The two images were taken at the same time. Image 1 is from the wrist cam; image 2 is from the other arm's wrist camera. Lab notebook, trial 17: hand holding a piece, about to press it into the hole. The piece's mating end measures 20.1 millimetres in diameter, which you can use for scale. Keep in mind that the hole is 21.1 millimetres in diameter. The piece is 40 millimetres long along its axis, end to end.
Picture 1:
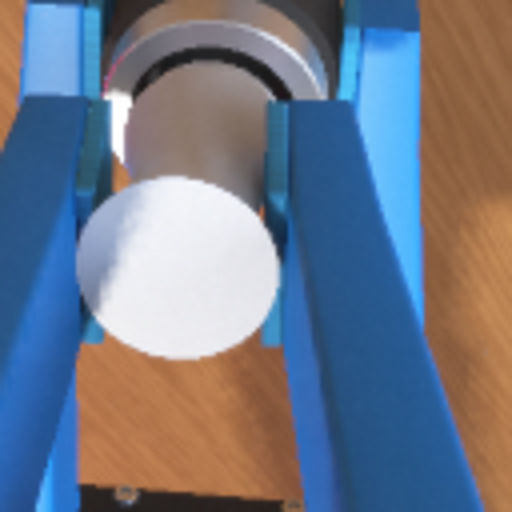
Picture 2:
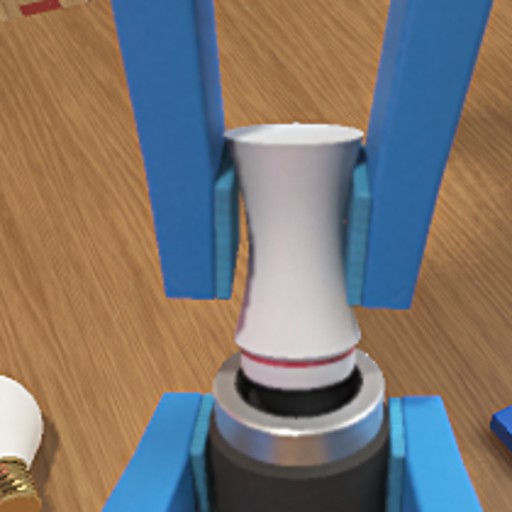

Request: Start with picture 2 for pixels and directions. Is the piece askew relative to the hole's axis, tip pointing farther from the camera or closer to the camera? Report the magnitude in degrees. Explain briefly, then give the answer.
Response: Tip at (298, 367)
30 mm back along its center line: (295, 198)
If it were straight, that would be at (295, 210)
The difference has a component of 16.2 px farther from the camera
At about 2.61 px/mm, that's 16.2 / 2.61 = 6.2 mm
Its rear end leans asin(6.2 / 30) = 12° that way, so its tip points closer to the camera
Answer: Closer, 12 deg
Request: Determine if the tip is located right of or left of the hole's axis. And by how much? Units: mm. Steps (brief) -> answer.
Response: Tip at (298, 367), hole at (299, 379)
Gap along the axis ≈ 2.6 mm
Pushed straight in, it lands at (298, 379)
Its miss has a component of 0.6 px left
Scale that way ≈ 5.56 px/mm
Offset = 0.6 / 5.56 = 0.1 mm
Answer: Left, 0.1 mm
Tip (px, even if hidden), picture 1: (210, 128)
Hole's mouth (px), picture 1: (213, 118)
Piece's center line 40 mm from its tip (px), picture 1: (177, 269)
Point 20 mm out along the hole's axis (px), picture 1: (199, 208)
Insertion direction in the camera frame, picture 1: [0.06, -0.56, 0.82]
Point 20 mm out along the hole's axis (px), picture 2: (297, 281)
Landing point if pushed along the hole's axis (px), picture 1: (212, 118)
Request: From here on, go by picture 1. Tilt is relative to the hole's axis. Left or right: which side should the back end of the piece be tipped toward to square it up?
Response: Right
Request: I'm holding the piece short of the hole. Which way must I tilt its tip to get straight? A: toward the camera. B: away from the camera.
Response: A
